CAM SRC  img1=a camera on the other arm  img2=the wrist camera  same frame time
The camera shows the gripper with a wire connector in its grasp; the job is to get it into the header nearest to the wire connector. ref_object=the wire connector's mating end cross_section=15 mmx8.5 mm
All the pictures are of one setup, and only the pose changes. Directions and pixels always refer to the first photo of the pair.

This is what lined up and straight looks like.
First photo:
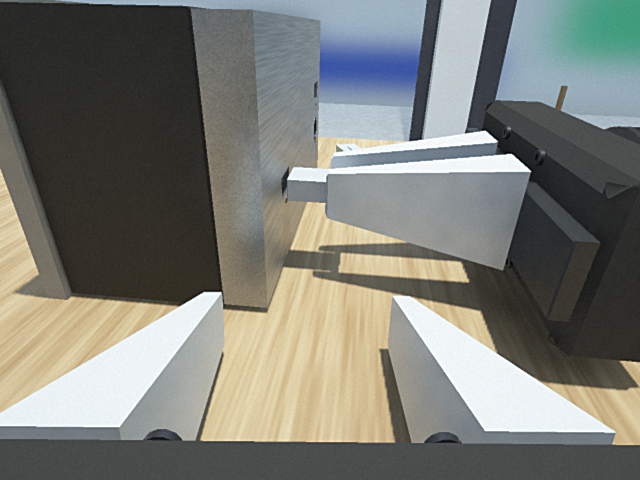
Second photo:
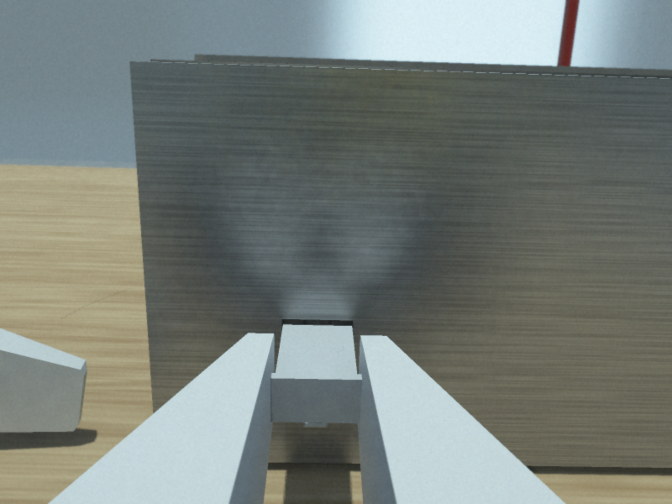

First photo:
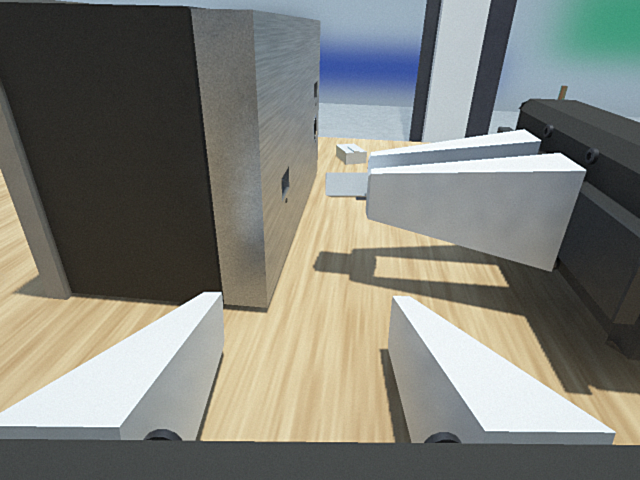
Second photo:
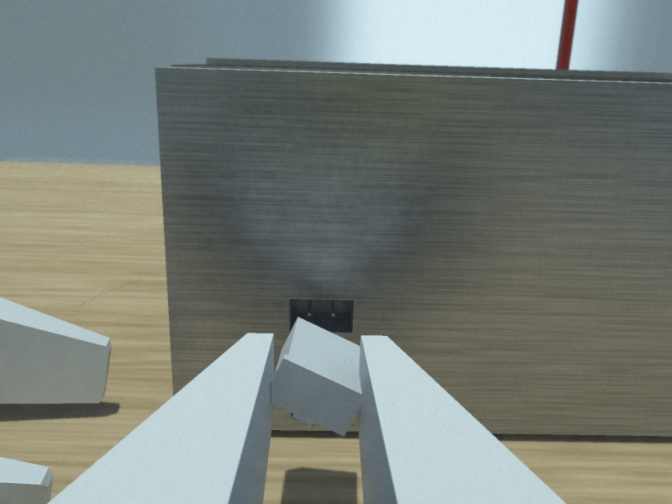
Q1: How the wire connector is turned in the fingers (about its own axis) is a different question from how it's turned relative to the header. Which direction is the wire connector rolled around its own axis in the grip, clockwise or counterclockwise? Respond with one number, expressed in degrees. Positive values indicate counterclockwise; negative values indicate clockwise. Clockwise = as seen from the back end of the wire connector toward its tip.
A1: -24

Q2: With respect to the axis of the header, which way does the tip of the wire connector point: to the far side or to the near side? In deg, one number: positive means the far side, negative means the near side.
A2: 4

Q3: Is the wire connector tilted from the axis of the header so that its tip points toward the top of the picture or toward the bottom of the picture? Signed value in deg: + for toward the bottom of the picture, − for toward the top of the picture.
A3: 3

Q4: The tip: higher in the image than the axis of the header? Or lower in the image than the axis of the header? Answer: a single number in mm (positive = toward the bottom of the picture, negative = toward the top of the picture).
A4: 0

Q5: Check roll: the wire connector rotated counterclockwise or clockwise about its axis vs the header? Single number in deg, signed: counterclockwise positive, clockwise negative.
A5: -24

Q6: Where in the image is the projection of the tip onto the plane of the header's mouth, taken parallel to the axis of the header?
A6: [285, 183]

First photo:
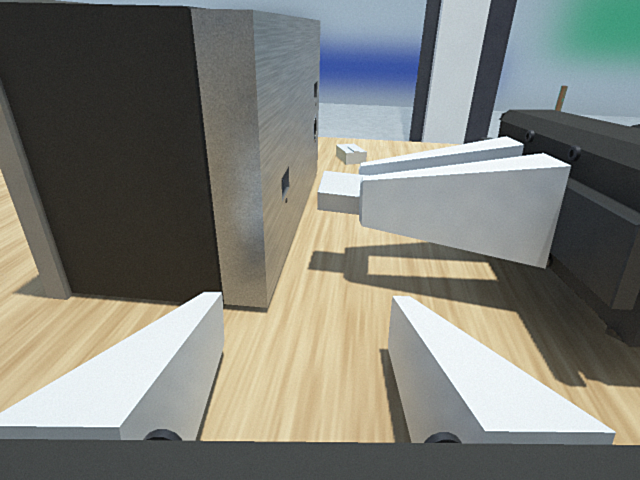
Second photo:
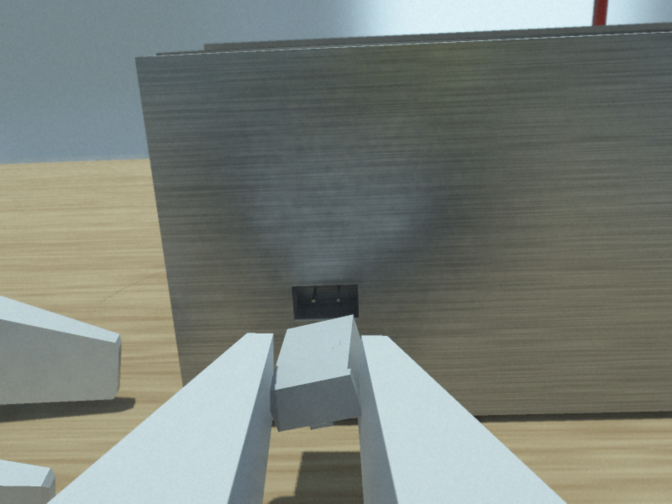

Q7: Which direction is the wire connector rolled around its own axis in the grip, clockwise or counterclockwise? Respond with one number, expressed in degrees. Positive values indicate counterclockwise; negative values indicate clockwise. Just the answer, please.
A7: 18

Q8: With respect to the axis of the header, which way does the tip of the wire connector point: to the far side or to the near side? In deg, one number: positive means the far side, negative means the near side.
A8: 2

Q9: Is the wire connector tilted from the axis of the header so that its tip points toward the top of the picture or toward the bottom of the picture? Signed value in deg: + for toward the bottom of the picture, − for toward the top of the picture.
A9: -3

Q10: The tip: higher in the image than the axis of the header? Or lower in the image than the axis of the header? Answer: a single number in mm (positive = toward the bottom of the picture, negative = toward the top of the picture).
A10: 2

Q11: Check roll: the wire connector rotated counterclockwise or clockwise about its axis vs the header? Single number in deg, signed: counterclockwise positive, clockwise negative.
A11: 13

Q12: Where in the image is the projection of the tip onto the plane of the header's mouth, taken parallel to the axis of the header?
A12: [285, 188]
